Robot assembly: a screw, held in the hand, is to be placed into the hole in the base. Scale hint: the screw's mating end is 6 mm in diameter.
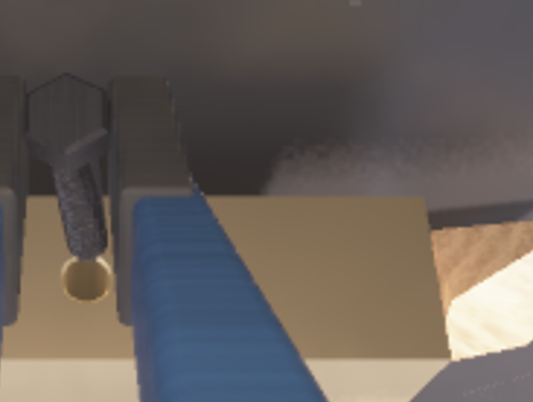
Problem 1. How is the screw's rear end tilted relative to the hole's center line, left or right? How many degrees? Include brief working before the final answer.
Tip at (87, 242)
30 mm back along its center line: (71, 142)
If it were straight, that would be at (91, 141)
The difference has a component of 20.7 px left
At about 8.5 px/mm, that's 20.7 / 8.5 = 2.4 mm
Its rear end leans asin(2.4 / 30) = 5° that way, so its tip points right
=> Left, 5°

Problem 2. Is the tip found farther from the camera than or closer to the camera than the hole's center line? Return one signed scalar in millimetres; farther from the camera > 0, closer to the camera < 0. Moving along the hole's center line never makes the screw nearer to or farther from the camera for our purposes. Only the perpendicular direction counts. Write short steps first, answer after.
Tip at (87, 242), hole at (86, 278)
Gap along the axis ≈ 10.1 mm
Pushed straight in, it lands at (86, 269)
Its miss has a component of 8.4 px farther from the camera
Scale that way ≈ 6.25 px/mm
Offset = 8.4 / 6.25 = 1.3 mm
=> 1.3

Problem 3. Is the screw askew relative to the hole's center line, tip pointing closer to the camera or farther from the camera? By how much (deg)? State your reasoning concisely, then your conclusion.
Tip at (87, 242)
30 mm back along its center line: (71, 142)
If it were straight, that would be at (91, 141)
The difference has a component of 1.5 px closer to the camera
At about 7.45 px/mm, that's 1.5 / 7.45 = 0.2 mm
Its rear end leans asin(0.2 / 30) = 0° that way
=> 0°

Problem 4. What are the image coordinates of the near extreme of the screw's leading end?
(87, 261)

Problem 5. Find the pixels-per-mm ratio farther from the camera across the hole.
6.3

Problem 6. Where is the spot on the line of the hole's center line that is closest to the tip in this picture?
(87, 251)
